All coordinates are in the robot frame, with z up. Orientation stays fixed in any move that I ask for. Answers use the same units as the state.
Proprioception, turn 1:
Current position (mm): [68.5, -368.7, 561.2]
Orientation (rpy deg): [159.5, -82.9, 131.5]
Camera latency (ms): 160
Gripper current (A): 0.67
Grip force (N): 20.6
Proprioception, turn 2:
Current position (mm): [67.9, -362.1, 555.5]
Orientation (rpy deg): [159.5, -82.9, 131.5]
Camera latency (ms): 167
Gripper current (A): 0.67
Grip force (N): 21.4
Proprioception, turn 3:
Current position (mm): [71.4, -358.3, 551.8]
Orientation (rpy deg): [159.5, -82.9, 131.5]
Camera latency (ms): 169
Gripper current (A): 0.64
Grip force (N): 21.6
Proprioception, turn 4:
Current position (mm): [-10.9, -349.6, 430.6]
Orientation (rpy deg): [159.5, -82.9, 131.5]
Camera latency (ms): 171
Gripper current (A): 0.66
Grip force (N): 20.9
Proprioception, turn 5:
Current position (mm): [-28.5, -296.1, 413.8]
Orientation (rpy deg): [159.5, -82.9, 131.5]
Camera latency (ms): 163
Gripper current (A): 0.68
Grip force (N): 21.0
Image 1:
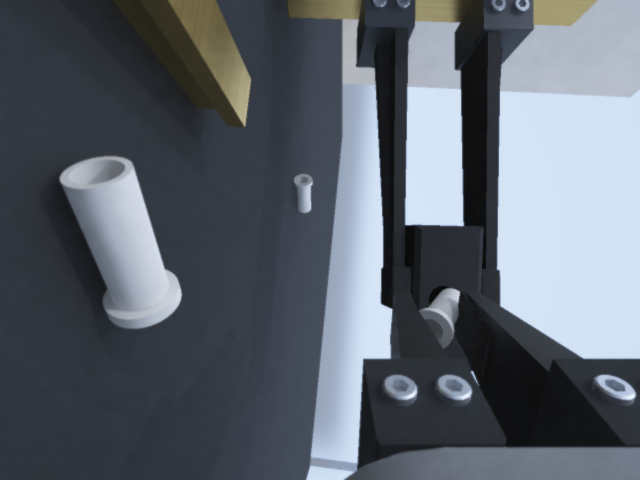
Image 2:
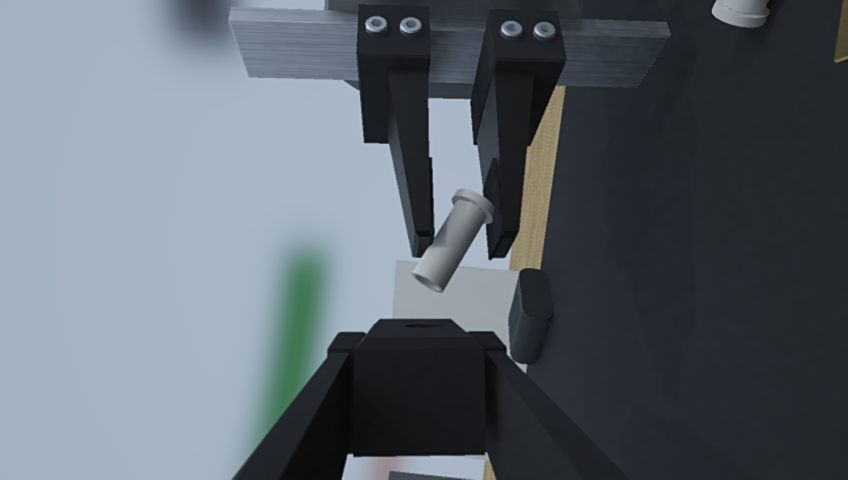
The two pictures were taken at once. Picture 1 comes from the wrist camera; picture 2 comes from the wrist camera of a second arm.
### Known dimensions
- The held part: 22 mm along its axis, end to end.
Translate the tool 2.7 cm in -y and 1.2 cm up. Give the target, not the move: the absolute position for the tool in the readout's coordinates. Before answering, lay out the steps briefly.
Now at [-28.5, -296.1, 413.8]
Move by [0.0, -27.0, 12.0]
x: -28.5 + 0.0 = -28.5
y: -296.1 - 27.0 = -323.1
z: 413.8 + 12.0 = 425.8
Answer: [-28.5, -323.1, 425.8]
